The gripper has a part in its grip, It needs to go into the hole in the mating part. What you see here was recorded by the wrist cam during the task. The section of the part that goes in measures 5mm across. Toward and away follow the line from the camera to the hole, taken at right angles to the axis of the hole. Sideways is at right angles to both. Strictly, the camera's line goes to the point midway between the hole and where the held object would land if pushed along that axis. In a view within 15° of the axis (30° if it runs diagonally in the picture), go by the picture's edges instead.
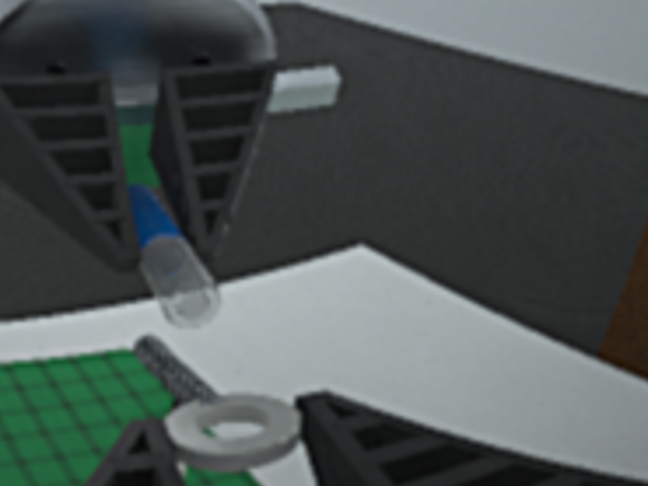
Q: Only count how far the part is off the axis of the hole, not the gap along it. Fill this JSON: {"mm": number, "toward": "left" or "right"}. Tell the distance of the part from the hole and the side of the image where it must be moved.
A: {"mm": 10, "toward": "right"}
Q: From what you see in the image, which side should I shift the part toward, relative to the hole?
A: The right
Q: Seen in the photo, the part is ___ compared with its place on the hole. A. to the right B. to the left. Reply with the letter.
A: B
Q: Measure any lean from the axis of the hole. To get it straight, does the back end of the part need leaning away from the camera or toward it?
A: Away from the camera
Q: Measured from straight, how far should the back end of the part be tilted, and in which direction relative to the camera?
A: 5°, away from the camera
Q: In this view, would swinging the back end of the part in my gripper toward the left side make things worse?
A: No
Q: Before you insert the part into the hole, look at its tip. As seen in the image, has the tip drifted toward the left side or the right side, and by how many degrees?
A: The left side, 10 degrees
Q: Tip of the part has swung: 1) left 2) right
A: 1
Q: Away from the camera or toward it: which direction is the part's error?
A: Away from the camera.
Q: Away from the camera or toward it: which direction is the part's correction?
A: Toward the camera.
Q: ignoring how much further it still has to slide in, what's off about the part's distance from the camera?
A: it's too far
